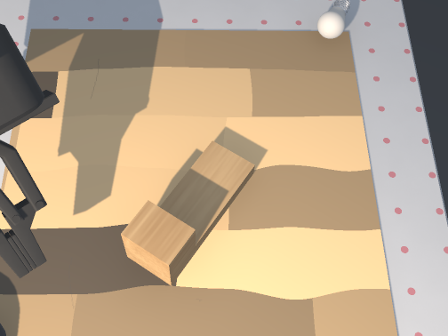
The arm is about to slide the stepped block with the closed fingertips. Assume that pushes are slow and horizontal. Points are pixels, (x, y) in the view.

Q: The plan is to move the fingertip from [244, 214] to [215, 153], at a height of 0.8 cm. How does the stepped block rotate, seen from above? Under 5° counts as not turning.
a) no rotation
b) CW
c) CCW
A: c

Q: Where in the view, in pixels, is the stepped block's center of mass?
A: [181, 220]
